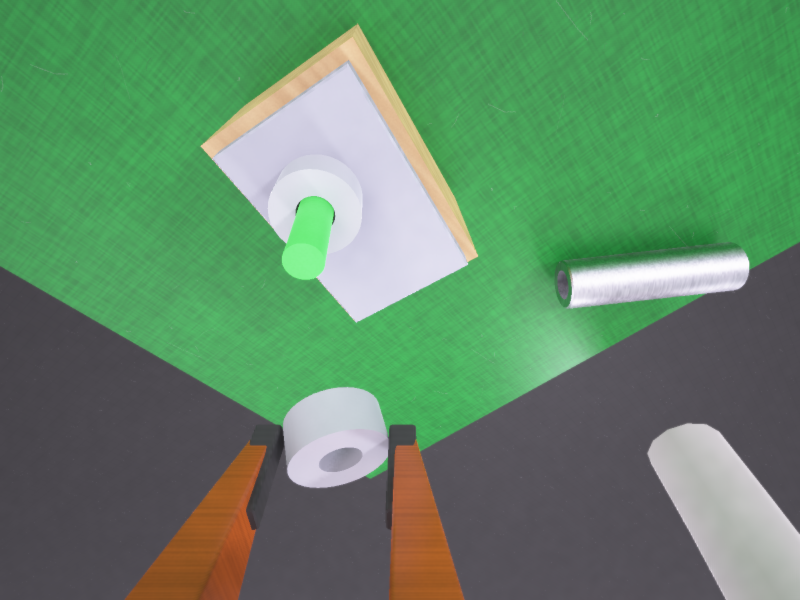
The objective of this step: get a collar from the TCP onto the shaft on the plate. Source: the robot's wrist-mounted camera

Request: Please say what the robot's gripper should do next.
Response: Tilt the collar's back end 14° left and 3° to the near side, pivoting on its leading end. Shift the collar 16 mm left and 54 mm to the near side. Then guide it straight on.
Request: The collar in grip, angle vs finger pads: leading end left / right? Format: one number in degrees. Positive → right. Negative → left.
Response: -17
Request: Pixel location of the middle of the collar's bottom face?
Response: (332, 417)
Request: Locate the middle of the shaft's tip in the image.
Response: (303, 261)
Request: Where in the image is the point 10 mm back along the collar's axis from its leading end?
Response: (337, 442)
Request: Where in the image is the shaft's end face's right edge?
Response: (324, 265)
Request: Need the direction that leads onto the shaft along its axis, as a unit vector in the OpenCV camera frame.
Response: [-0.07, -0.58, 0.81]
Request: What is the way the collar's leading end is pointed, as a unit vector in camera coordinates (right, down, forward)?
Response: [-0.30, -0.64, 0.71]
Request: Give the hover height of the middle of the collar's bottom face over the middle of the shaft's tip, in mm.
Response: 14
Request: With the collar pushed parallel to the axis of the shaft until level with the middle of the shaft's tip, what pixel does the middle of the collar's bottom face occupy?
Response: (335, 387)
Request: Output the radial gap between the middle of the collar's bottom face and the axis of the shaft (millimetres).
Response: 56
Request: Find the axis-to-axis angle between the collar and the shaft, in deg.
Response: 15
